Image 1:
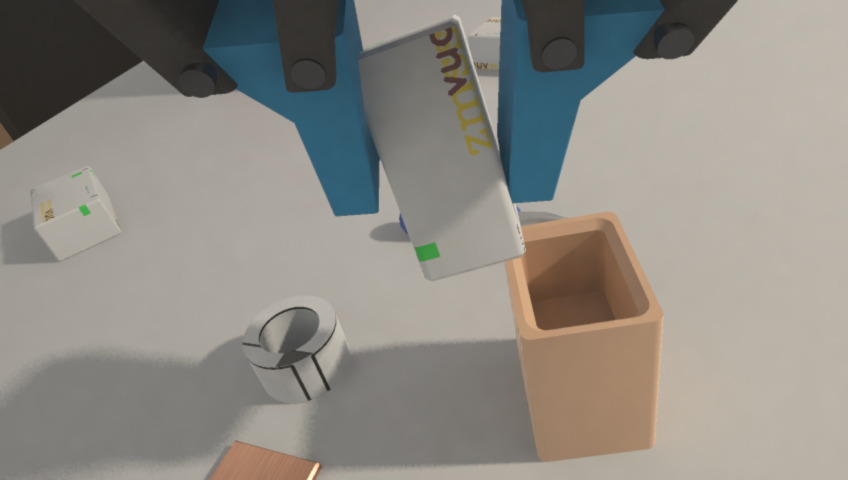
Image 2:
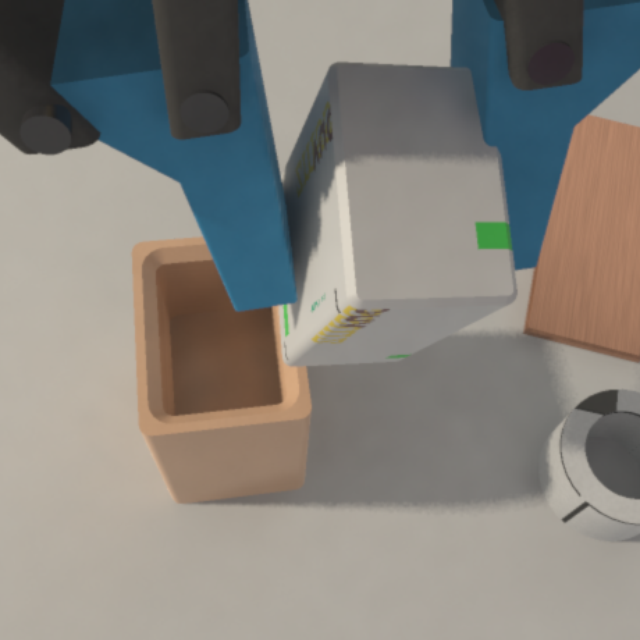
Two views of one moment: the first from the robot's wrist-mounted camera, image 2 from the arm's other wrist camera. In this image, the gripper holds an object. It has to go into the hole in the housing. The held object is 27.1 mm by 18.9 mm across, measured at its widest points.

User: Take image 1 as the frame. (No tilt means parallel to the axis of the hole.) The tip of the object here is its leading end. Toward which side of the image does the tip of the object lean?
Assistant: Right
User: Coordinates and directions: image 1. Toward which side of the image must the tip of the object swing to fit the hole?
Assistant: Left
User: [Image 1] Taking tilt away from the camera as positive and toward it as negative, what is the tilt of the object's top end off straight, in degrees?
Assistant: +15°
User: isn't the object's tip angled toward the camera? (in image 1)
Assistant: yes
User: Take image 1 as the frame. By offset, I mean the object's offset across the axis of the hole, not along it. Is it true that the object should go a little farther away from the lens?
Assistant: Yes
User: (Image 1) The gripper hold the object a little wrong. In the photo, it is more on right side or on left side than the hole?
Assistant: Left side
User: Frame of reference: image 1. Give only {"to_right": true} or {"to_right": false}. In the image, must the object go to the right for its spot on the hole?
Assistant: {"to_right": true}
